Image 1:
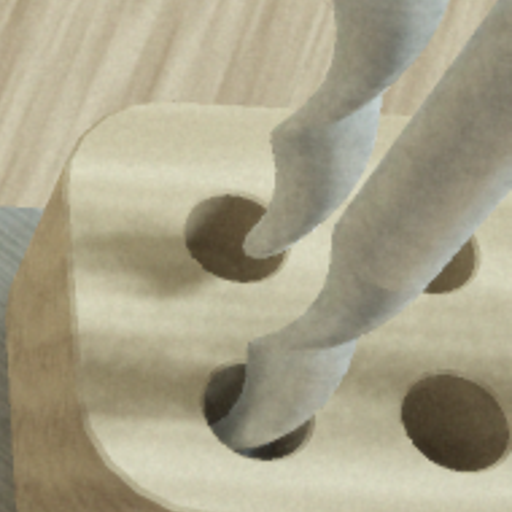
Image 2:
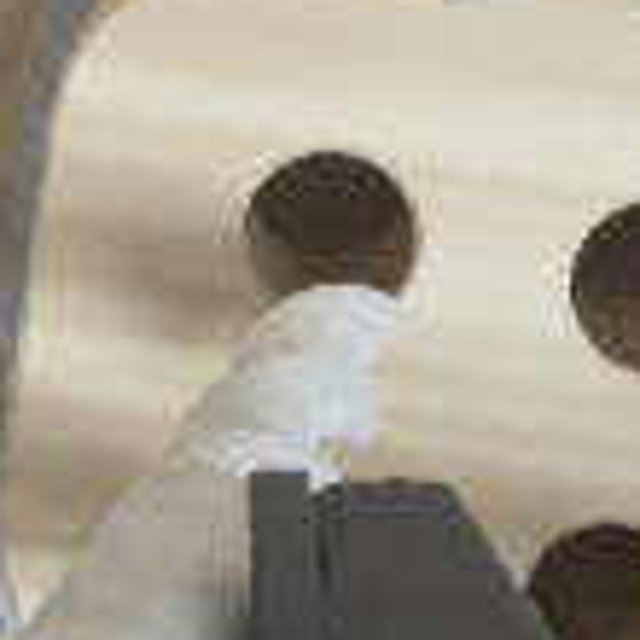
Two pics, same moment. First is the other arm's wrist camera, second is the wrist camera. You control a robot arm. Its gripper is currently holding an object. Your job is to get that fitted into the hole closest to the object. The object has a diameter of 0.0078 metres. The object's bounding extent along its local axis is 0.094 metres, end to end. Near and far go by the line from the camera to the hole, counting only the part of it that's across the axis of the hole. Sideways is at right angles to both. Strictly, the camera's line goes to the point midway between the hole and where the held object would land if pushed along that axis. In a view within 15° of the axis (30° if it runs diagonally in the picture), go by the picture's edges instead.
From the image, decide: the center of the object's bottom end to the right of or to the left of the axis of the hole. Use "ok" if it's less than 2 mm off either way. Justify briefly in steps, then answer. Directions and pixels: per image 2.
Leading end at (336, 341), hole at (329, 238)
Gap along the axis ≈ 7.8 mm
Pushed straight in, it lands at (335, 315)
Its miss has a component of 6.4 px right
Scale that way ≈ 18.97 px/mm
Offset = 6.4 / 18.97 = 0.3 mm
Answer: ok
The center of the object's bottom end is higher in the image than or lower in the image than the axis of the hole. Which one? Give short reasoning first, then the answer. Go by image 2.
Leading end at (336, 341), hole at (329, 238)
Gap along the axis ≈ 7.8 mm
Pushed straight in, it lands at (335, 315)
Its miss has a component of 76.2 px toward the bottom of the picture
Scale that way ≈ 18.78 px/mm
Offset = 76.2 / 18.78 = 4.1 mm
Answer: lower
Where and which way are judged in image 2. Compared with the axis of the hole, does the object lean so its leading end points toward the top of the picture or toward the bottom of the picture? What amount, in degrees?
down, 1°
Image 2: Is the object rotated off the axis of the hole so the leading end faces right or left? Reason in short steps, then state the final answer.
Leading end at (336, 341)
50 mm back along its center line: (206, 549)
If it were straight, that would be at (344, 566)
The difference has a component of 138.9 px left
At about 25.21 px/mm, that's 138.9 / 25.21 = 5.5 mm
Its back end leans asin(5.5 / 50) = 6° that way, so its leading end points right
Answer: right
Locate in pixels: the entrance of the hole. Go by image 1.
(236, 235)
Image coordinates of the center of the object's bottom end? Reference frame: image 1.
(280, 231)
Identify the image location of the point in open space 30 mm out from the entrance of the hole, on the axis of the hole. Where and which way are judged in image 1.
(361, 39)
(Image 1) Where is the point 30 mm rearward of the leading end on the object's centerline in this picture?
(376, 21)
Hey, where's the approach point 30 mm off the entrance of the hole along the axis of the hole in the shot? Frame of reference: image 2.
(332, 340)
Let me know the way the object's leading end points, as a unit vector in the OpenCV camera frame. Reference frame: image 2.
[0.21, -0.02, 0.98]
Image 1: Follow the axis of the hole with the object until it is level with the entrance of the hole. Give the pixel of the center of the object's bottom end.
(250, 274)
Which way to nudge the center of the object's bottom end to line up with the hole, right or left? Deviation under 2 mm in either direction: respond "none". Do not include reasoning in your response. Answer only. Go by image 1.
left
